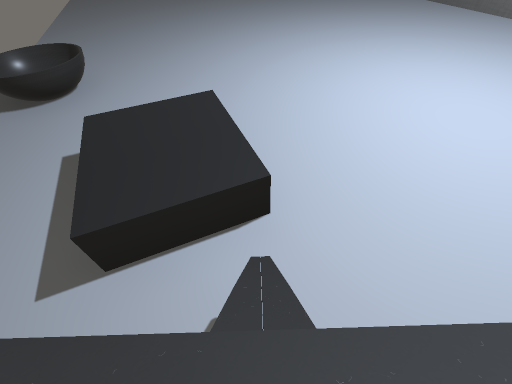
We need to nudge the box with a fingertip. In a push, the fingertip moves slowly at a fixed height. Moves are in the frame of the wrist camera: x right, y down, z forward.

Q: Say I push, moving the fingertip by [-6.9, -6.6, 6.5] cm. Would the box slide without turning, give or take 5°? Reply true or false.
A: true

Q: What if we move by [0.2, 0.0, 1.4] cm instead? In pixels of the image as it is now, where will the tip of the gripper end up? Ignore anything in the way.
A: [262, 255]

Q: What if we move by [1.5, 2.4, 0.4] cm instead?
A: [285, 299]
